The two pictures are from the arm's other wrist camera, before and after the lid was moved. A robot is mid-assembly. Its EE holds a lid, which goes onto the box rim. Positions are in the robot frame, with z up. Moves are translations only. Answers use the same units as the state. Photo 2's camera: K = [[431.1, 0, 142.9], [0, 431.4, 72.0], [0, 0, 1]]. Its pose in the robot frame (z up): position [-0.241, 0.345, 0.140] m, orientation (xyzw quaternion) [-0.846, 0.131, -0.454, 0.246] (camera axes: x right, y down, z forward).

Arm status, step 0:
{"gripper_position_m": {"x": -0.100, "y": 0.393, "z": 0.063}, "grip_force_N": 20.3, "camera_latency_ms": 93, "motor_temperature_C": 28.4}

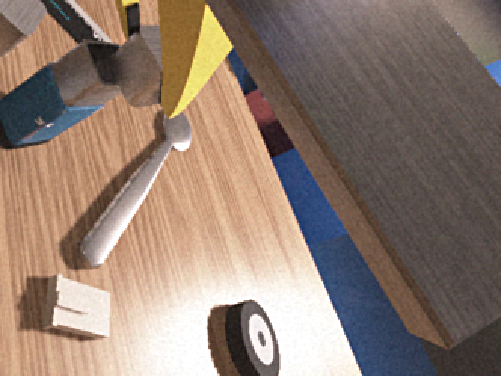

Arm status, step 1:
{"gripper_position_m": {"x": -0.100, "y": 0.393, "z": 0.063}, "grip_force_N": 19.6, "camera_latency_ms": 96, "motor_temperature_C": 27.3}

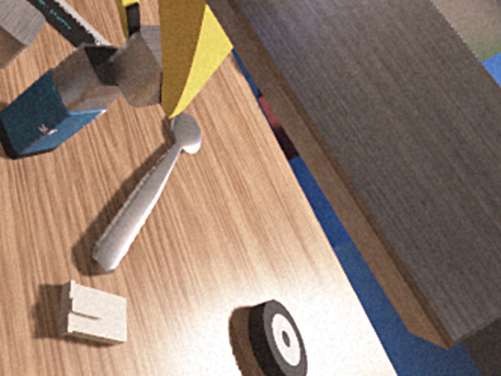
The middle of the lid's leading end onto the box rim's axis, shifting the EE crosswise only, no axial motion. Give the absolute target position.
{"x": -0.110, "y": 0.402, "z": 0.063}

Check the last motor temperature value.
27.3 C

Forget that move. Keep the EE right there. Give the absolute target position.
{"x": -0.100, "y": 0.393, "z": 0.063}
